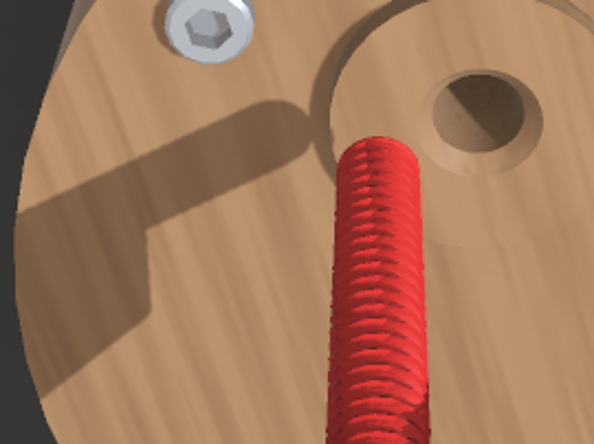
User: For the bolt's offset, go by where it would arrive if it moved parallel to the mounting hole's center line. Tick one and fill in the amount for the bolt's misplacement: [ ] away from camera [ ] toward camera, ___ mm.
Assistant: Toward camera, 2 mm
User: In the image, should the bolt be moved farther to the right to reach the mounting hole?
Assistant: Yes
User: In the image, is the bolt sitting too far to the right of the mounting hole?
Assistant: No
